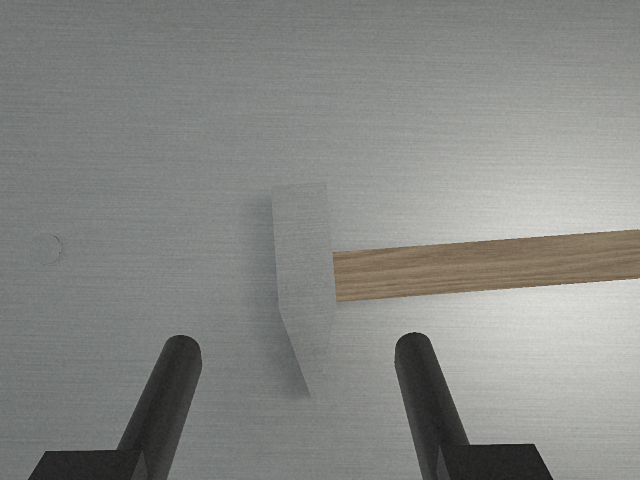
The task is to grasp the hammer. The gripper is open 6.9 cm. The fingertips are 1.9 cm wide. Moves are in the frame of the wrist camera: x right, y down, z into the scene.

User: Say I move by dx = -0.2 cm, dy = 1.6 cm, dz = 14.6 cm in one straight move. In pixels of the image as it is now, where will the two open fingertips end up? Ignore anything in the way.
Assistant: (252, 328) and (357, 327)

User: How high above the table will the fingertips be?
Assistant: -2.5 cm

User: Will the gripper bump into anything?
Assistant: Yes

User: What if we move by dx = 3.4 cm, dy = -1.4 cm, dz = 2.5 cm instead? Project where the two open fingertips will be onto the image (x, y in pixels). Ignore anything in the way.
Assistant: (299, 309) and (468, 307)

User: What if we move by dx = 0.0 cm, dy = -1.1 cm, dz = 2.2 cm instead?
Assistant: (214, 315) and (386, 314)

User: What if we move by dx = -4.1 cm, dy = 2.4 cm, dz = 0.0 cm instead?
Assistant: (87, 424) and (281, 421)

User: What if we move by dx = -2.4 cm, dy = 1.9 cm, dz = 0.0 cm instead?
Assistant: (135, 411) and (329, 408)
